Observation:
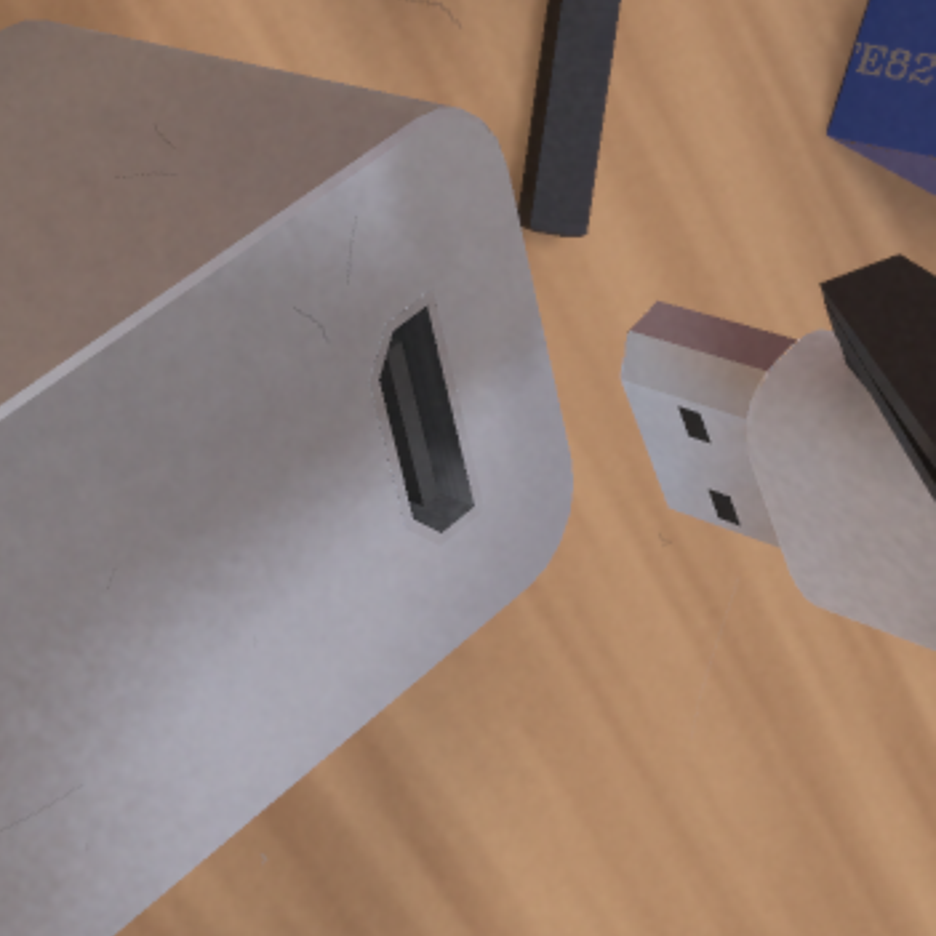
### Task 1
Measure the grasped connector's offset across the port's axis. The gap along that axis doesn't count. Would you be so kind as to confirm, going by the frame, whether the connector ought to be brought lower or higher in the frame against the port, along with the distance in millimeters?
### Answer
Lower, 5.1 mm

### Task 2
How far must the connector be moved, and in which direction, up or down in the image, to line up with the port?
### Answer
5.1 mm down

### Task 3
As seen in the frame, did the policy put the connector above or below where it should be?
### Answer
Above

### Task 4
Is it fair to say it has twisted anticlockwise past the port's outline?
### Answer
Yes

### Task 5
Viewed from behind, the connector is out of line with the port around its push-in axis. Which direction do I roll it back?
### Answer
Clockwise

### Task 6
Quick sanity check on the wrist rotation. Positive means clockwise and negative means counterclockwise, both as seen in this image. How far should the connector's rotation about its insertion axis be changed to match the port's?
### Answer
10°

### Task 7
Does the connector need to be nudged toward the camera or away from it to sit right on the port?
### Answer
Toward it
